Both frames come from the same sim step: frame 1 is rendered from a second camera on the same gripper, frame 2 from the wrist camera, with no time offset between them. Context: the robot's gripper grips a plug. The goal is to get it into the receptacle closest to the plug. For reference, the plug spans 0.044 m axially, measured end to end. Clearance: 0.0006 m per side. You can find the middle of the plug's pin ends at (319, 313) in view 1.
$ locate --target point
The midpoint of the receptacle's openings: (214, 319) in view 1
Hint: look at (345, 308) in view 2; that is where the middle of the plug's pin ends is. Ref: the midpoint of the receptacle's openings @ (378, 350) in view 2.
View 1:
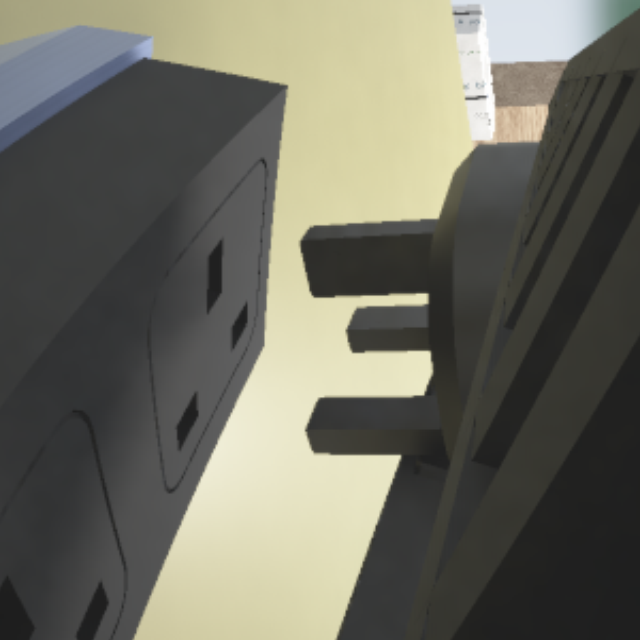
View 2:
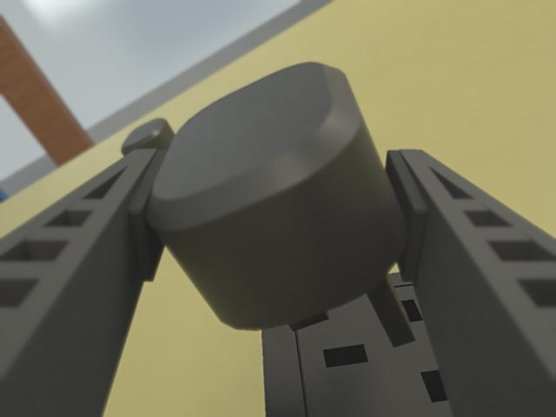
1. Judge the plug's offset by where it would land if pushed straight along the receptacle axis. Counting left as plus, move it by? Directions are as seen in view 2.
-6.5 mm
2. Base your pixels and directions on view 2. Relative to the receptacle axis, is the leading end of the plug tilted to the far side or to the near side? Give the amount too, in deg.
2.6° to the far side
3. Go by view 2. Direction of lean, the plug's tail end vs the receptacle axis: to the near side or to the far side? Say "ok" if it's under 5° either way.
ok
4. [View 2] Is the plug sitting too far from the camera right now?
No
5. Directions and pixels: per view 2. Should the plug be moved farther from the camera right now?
Yes
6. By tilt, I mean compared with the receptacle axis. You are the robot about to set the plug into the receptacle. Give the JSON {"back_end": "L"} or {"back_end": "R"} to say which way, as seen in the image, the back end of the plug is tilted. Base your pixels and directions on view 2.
{"back_end": "L"}
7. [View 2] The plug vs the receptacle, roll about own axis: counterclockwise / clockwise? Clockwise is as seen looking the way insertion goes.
clockwise
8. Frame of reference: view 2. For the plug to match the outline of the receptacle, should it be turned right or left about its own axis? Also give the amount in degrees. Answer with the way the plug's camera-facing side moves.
3.7° right
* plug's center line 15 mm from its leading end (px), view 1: (433, 309)
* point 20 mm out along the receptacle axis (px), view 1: (350, 354)
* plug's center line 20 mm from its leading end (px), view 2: (304, 234)
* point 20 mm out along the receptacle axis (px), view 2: (376, 280)
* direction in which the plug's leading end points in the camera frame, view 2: [0.43, 0.77, 0.47]
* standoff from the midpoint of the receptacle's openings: 15.4 mm
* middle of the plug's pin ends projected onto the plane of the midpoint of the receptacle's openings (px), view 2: (349, 361)
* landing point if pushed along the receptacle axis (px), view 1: (210, 286)
